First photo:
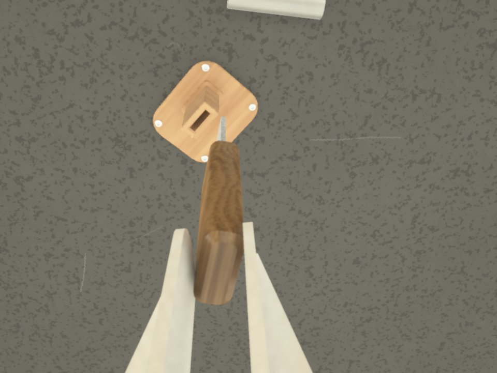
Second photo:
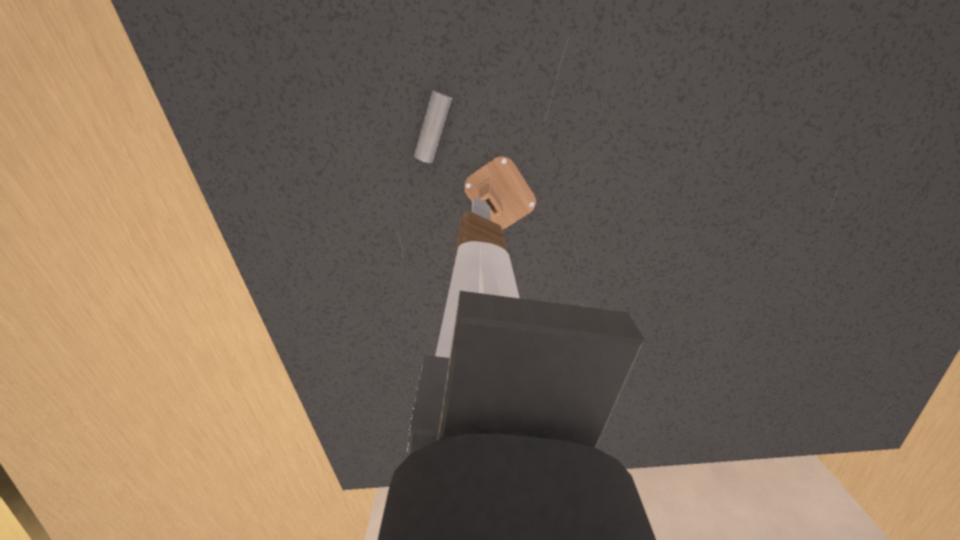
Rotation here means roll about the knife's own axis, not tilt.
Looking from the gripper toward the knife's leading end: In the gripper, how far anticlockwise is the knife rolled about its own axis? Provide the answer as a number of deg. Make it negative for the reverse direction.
-17
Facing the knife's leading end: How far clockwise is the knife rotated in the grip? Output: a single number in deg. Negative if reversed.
-17
